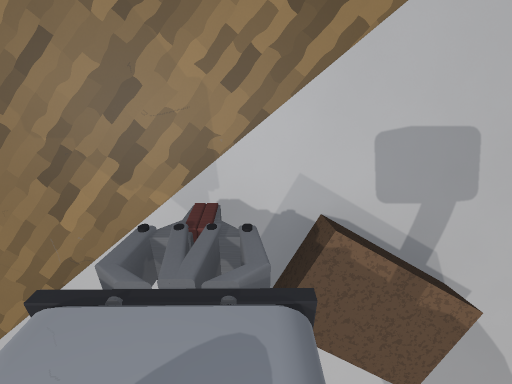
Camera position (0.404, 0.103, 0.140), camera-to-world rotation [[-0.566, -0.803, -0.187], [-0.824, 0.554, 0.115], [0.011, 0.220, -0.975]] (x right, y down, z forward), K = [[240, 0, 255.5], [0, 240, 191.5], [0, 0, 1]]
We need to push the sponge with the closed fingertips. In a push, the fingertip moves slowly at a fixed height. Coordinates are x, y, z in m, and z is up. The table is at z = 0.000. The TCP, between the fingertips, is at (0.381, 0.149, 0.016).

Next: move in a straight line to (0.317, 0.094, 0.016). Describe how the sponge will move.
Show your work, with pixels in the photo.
The push goes from (208, 222) to (352, 257).
In the photo, it goes mostly right.
The center of mass is at (366, 302).
The push's line passes above the center of mass.
Pushing right, above the center of mass, turns it clockwise.
Answer: It slides, and turns clockwise by about 20° (seen from above).
